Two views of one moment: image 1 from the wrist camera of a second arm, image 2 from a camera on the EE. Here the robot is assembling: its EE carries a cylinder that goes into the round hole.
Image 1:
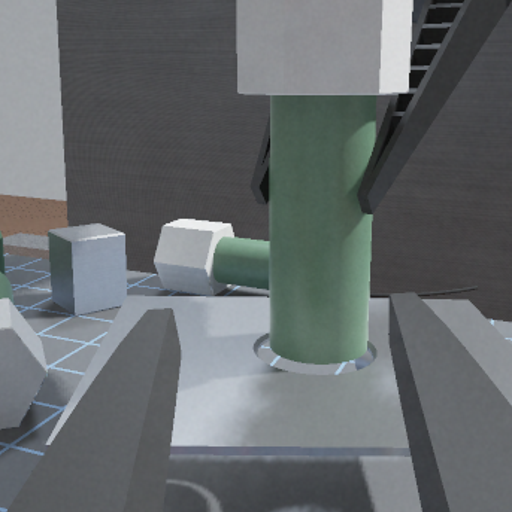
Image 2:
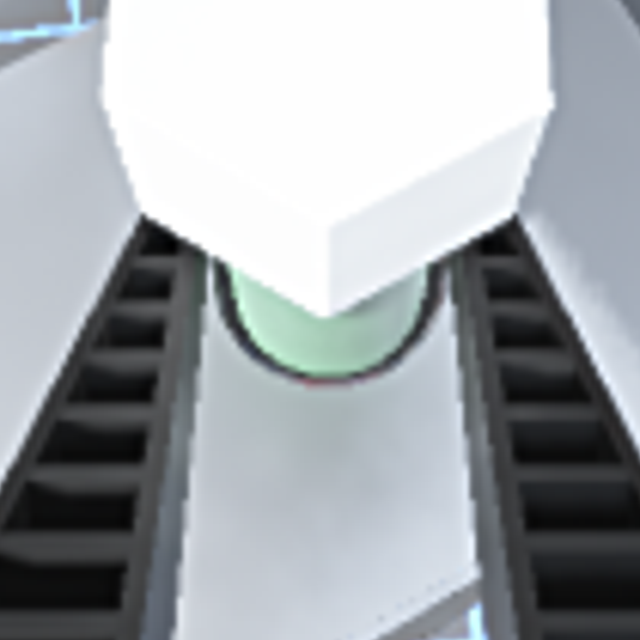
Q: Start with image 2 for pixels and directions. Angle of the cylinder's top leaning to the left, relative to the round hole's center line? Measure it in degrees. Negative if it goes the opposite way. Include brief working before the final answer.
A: Tip at [329, 280]
50 mm back along its center line: [329, 179]
If it were straight, that would be at [320, 179]
The difference has a component of 8.6 px to the right
At about 7.92 px/mm, that's 8.6 / 7.92 = 1.1 mm
Its top leans asin(1.1 / 50) = 1° that way, so its tip points to the left
So: -1
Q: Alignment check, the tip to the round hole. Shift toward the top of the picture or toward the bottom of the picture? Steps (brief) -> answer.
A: Tip at [329, 280], round hole at [330, 268]
Gap along the axis ≈ 0.5 mm
Pushed straight in, it lands at [329, 281]
Its miss has a component of 13.0 px toward the bottom of the picture
Scale that way ≈ 6.36 px/mm
Offset = 13.0 / 6.36 = 2.0 mm
So: up
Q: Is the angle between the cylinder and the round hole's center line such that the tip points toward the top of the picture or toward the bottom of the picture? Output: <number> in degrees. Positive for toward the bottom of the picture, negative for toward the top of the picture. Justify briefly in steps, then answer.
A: Tip at [329, 280]
50 mm back along its center line: [329, 179]
If it were straight, that would be at [320, 179]
The difference has a component of 0.3 px toward the top of the picture
At about 7.59 px/mm, that's 0.3 / 7.59 = 0.0 mm
Its top leans asin(0.0 / 50) = 0° that way
So: 0
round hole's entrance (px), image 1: [314, 348]
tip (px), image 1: [318, 345]
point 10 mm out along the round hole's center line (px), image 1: [316, 316]
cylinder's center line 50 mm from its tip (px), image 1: [321, 179]
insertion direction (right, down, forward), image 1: [-0.02, 0.97, 0.25]
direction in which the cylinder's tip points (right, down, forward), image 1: [0.00, 0.97, 0.24]
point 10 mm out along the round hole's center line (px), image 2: [328, 250]
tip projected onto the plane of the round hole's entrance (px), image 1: [318, 346]
